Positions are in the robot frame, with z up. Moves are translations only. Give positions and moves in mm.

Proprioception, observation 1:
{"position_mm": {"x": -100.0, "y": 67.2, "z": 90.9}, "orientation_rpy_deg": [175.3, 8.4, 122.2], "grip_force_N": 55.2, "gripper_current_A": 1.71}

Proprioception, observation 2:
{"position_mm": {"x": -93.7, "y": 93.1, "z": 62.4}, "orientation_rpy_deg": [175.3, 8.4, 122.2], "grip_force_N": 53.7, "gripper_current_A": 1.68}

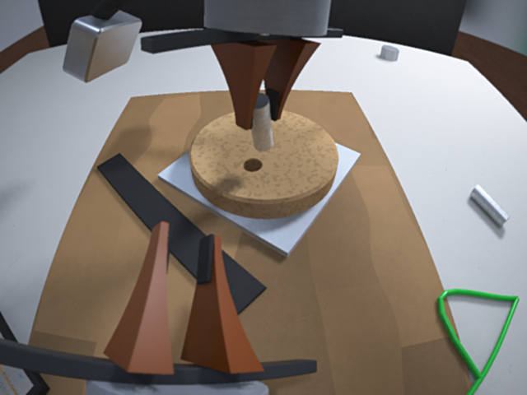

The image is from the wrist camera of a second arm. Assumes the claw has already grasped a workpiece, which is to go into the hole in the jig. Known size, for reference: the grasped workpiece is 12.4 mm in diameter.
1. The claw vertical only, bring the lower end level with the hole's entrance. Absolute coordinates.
{"x": -93.7, "y": 93.1, "z": 44.3}
